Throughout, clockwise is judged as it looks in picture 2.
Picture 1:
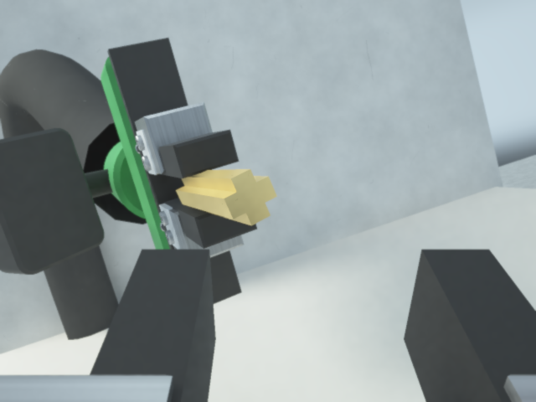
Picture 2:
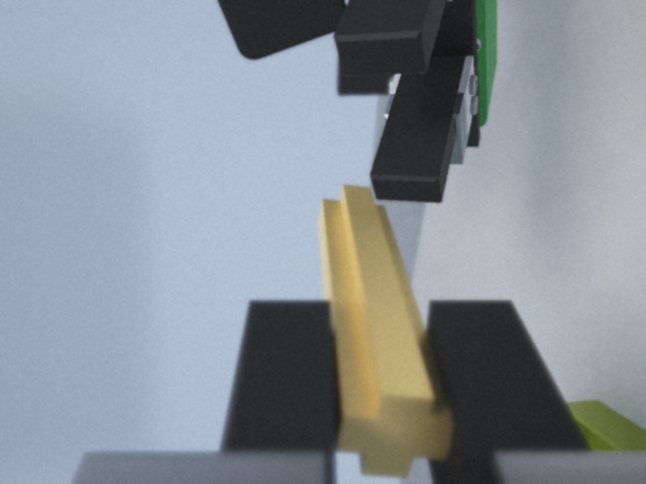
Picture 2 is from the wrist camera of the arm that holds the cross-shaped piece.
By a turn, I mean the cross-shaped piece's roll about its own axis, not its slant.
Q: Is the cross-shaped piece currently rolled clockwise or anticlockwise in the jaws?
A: clockwise

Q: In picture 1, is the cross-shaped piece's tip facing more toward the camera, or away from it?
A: toward

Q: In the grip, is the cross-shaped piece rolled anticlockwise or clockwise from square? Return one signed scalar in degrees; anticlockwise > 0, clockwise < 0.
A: -8
